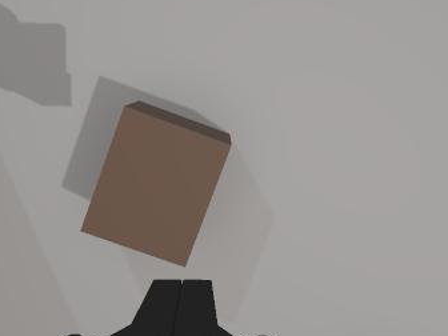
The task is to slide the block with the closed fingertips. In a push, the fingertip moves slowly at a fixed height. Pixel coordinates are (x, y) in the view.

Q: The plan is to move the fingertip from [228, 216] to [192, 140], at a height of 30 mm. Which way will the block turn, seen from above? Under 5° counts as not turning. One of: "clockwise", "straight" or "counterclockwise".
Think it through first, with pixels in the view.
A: In the view, it goes mostly up.
The center of mass is at [160, 178]. Projected to the push's height, it's at [157, 184].
The push's line passes right of the center of mass.
Pushing up, right of the center of mass, turns it counterclockwise.
Answer: counterclockwise
